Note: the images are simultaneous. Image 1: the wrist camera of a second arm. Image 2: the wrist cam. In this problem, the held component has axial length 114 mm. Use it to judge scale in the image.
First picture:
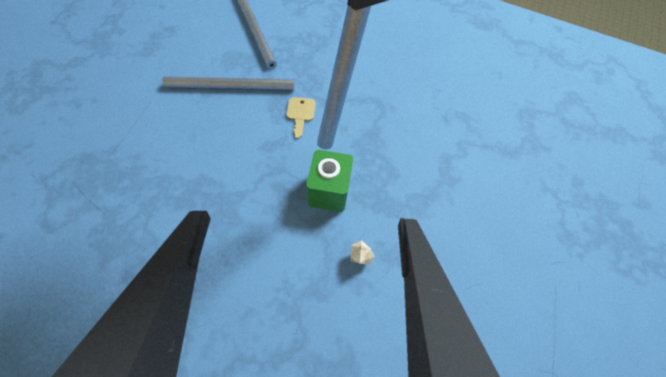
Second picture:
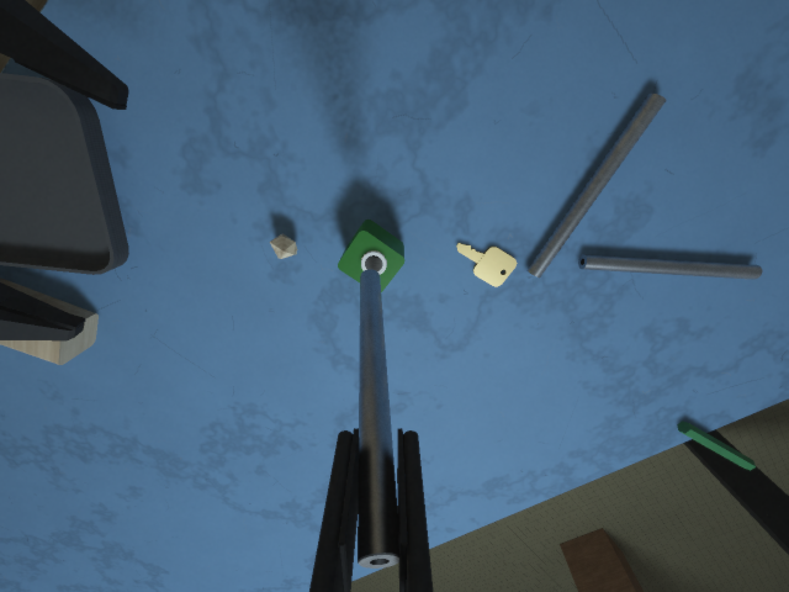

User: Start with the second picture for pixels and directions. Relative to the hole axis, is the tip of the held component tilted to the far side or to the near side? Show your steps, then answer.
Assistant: If it were straight, the held component would be seen about 22° from end-on
It's seen about 34° from end-on
Its rear end leans 34 - 22 = 12° to the far side, so its tip points to the near side
Answer: Near side

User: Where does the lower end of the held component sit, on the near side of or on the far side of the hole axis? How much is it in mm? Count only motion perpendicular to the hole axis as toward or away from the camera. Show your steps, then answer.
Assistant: The second picture: tip at (370, 277), hole at (373, 264)
The first picture: tip at (324, 143), hole at (329, 167)
Let g be the gap along the axis, d the offset away from the second picture's camera, and s the offset to the right in the second picture
s ≈ -0.4 mm
In the second picture it looks 6.9 mm out along the axis: 0.34 g + 0.94 d = 6.9
In the first picture it looks 14.4 mm out along the axis: 0.51 g + 0.23 d + 0.83 s = 14.4
Solving: g = 30.6 mm, d = -3.7 mm
Answer: Near side, 3.7 mm

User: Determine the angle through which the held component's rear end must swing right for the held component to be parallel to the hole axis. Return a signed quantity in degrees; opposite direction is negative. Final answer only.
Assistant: -8
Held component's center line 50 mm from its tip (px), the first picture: (342, 73)
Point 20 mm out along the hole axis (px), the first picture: (329, 151)
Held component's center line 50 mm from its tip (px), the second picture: (372, 352)
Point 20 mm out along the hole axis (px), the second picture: (371, 276)
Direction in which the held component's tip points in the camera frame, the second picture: [-0.07, -0.60, 0.80]
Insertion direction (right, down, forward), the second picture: [0.03, -0.41, 0.91]
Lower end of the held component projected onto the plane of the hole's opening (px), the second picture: (374, 258)
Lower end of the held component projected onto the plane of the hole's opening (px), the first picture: (323, 168)
